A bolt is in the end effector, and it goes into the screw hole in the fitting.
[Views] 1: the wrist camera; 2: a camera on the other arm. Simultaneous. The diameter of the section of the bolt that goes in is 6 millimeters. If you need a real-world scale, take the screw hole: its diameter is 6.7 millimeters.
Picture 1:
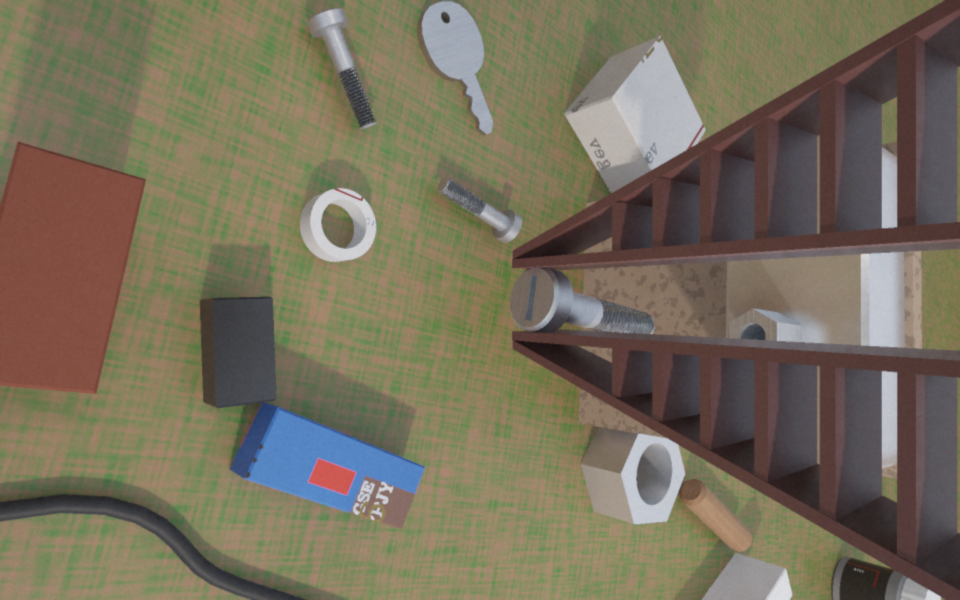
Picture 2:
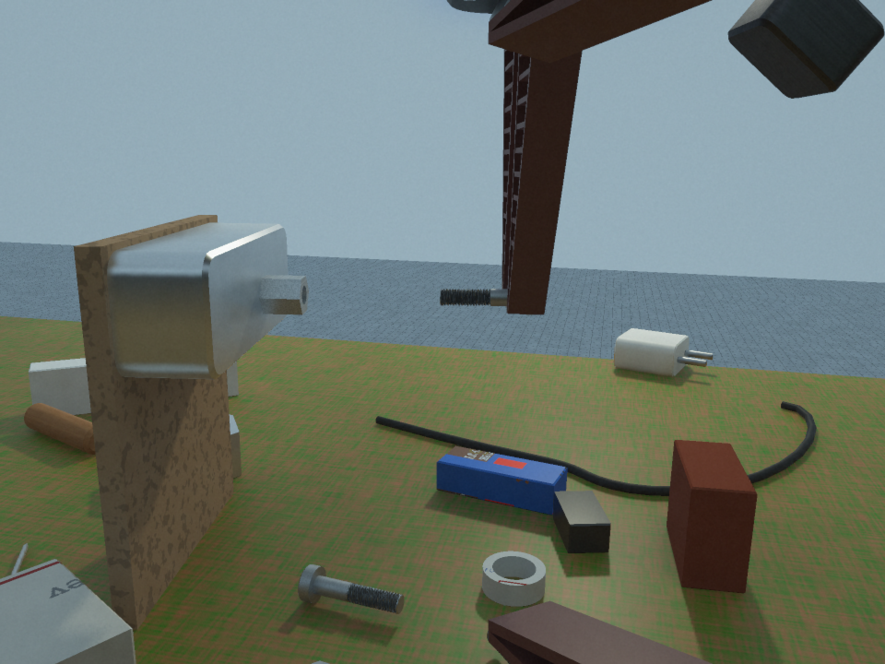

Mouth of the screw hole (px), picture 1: (752, 336)
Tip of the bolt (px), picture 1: (642, 326)
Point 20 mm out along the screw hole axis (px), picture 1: (710, 332)
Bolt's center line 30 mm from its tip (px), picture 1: (543, 300)
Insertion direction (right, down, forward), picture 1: [0.78, 0.08, 0.62]
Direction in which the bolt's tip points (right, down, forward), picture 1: [0.75, 0.18, 0.64]
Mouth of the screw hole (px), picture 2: (304, 295)
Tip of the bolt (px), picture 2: (440, 297)
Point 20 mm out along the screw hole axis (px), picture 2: (362, 296)
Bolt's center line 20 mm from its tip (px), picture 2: (500, 297)
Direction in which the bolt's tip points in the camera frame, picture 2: [-0.99, -0.01, 0.14]
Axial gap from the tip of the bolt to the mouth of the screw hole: 46.4 mm
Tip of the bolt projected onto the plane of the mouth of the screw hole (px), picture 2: (304, 294)
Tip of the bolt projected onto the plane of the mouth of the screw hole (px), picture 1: (753, 336)
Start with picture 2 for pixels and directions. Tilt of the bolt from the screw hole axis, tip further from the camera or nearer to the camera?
Further
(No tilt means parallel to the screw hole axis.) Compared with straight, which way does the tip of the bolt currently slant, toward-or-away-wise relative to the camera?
Away from the camera
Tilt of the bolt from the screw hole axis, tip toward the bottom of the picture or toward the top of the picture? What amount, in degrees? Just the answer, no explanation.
Down, 1°
